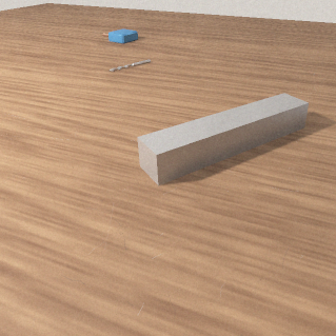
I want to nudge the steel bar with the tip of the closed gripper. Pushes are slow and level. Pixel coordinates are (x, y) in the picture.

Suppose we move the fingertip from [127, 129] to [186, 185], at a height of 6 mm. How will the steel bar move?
It slides, and turns counterclockwise by about 40° (seen from above).
